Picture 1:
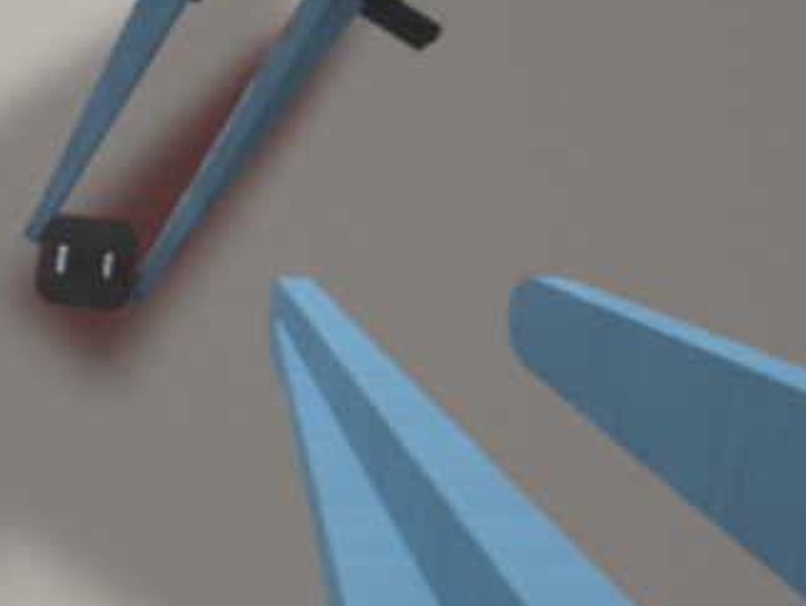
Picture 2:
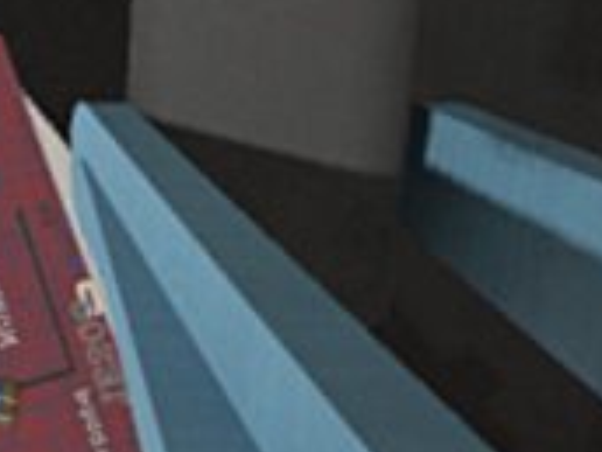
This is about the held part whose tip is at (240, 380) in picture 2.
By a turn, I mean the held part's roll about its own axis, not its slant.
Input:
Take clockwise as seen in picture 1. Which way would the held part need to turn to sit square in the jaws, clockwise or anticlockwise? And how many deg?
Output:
clockwise, 24 degrees
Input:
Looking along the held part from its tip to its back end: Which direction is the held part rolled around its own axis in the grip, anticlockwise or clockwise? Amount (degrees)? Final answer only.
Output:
anticlockwise, 24 degrees
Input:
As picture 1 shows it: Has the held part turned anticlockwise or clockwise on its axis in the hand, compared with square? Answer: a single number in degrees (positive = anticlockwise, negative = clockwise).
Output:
24
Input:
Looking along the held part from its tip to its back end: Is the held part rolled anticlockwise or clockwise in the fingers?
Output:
anticlockwise
